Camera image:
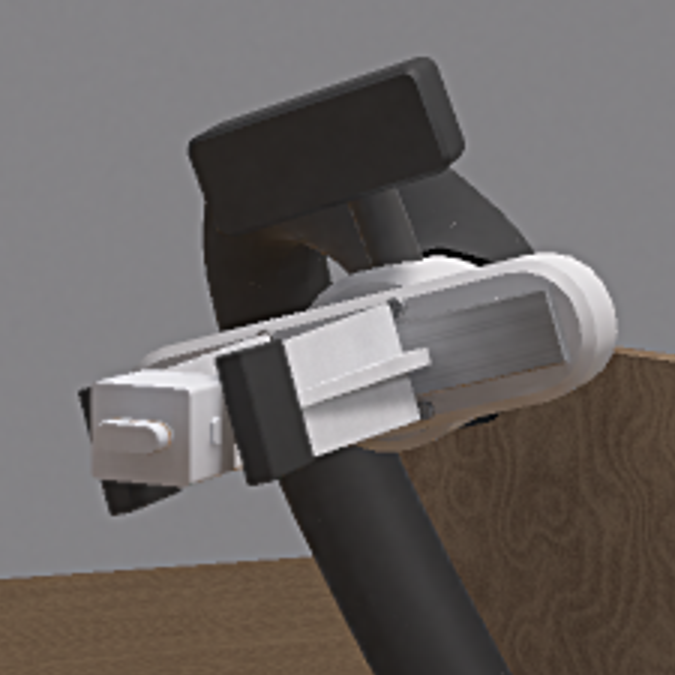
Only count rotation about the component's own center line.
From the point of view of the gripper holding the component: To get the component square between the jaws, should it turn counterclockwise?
no
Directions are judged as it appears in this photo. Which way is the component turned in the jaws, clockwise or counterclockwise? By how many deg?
16 deg clockwise
